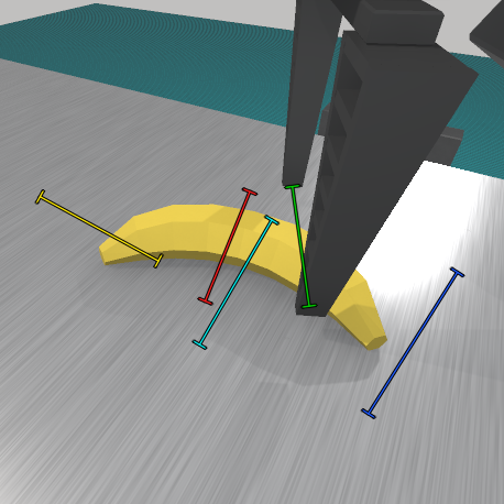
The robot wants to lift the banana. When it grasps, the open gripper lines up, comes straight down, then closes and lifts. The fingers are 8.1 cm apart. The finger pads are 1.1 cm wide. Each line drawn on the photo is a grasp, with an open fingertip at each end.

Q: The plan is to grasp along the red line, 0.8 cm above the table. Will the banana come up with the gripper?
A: Yes
